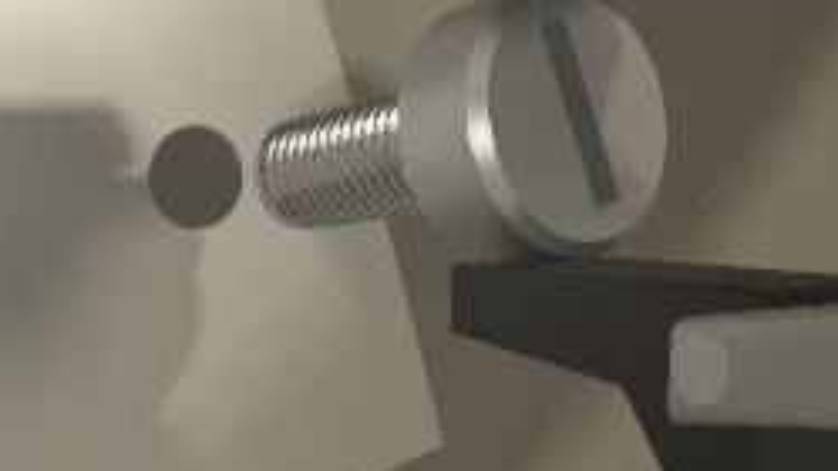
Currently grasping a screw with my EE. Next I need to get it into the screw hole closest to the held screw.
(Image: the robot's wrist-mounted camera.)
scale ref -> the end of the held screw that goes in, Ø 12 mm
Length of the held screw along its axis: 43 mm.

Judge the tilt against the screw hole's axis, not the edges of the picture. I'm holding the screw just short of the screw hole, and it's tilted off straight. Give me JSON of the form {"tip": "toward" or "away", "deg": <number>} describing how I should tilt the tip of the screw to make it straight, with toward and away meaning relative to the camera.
{"tip": "away", "deg": 5}
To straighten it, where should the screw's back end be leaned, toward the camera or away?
It should be leaned toward the camera.
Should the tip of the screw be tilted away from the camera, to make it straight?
Yes
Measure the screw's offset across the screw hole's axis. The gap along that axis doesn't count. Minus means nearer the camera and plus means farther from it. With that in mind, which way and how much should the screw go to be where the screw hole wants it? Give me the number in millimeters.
-1.3 mm
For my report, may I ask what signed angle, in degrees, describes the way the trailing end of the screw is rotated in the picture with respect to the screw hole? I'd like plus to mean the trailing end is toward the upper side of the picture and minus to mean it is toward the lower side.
+5°
